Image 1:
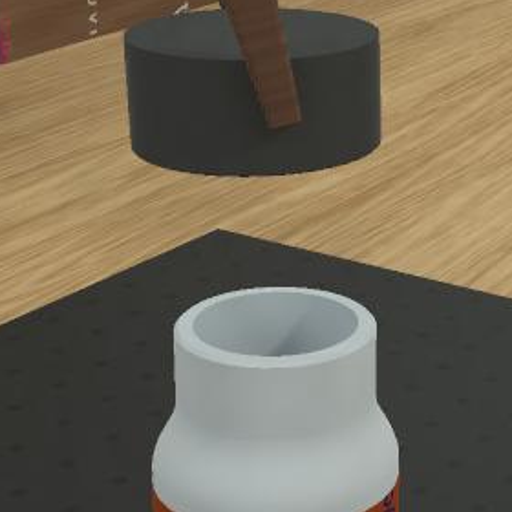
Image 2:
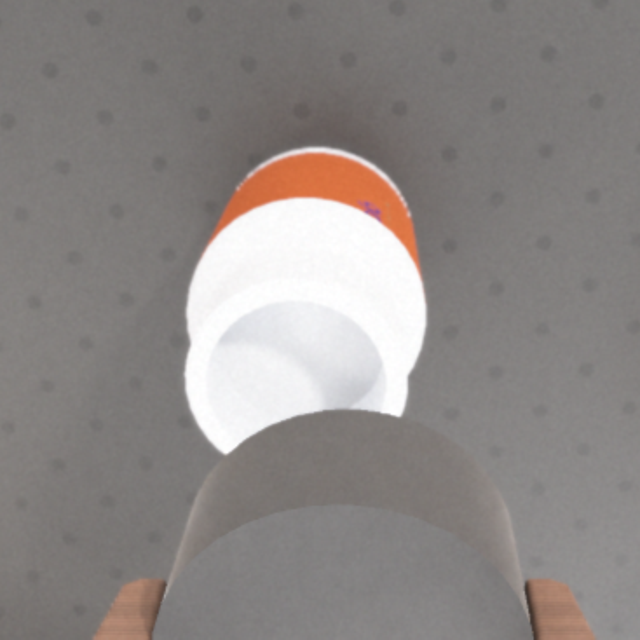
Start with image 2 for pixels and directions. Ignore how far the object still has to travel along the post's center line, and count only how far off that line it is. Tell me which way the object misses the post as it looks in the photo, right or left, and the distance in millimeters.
Right, 10.4 millimeters
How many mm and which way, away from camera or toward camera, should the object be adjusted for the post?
3.2 mm toward the camera.
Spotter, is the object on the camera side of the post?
No
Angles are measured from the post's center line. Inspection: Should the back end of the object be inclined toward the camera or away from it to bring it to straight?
The back end should be inclined 2° toward the camera.
